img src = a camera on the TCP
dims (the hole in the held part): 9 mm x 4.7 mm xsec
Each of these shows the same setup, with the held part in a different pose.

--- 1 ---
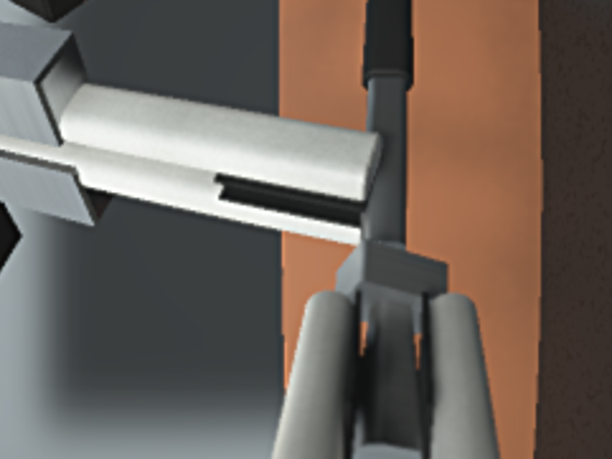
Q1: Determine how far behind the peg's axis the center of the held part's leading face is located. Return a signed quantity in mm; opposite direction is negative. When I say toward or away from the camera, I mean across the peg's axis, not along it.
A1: -1.3

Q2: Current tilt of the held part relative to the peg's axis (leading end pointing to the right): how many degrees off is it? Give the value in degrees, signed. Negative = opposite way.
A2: 0

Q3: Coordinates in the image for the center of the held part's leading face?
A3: [391, 267]

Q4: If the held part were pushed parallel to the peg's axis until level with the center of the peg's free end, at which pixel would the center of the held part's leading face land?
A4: [392, 244]

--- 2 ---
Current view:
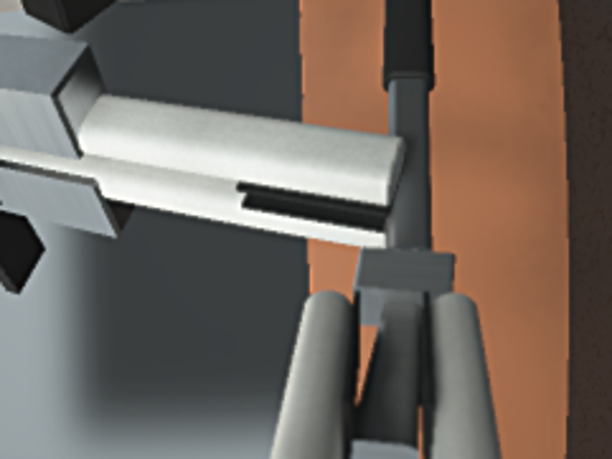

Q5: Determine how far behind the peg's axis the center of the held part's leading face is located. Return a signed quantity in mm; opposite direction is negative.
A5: 0.1

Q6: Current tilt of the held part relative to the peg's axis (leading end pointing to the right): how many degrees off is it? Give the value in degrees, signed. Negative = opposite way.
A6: 5

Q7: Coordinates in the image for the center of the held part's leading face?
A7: [407, 269]

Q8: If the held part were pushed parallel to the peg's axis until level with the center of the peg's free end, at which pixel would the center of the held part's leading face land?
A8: [407, 253]

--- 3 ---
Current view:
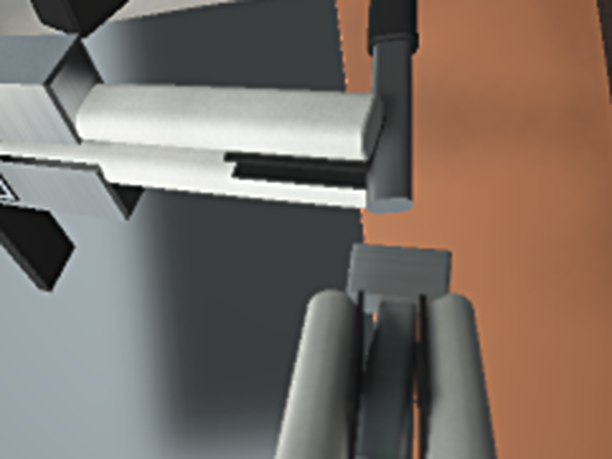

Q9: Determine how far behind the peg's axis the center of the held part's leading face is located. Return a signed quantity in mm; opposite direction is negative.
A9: 1.0

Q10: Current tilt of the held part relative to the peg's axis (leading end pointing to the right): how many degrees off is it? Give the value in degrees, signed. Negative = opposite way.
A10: 5

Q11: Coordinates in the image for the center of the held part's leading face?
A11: [404, 258]

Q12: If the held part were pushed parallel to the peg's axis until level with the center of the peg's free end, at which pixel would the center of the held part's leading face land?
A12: [404, 209]

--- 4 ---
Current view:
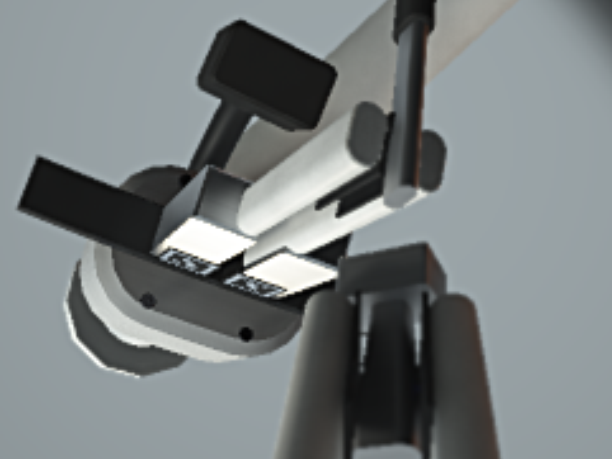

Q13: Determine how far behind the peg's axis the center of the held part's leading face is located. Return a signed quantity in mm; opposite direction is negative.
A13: -0.1

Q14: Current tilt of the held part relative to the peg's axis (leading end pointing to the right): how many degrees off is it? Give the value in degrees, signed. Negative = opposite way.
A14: -3

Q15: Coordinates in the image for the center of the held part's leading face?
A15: [393, 267]

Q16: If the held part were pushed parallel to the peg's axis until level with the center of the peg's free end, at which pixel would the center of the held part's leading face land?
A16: [399, 197]

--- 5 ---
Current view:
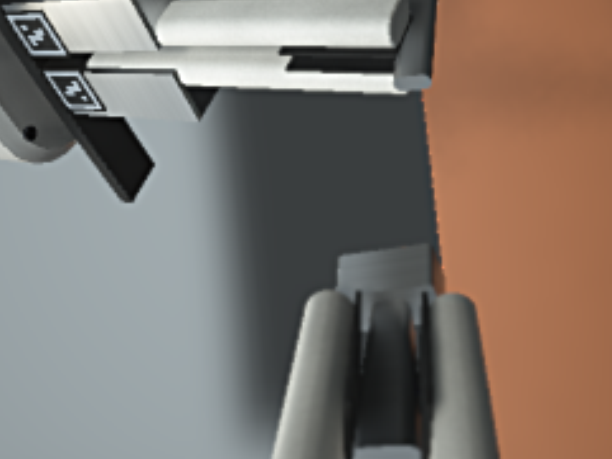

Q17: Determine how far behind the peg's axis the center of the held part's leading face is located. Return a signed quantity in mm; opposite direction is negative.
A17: 0.0

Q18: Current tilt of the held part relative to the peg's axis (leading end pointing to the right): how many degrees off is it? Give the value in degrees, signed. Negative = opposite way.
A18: -4

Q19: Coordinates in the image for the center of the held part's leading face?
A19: [393, 267]

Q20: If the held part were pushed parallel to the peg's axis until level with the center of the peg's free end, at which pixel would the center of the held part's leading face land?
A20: [412, 83]
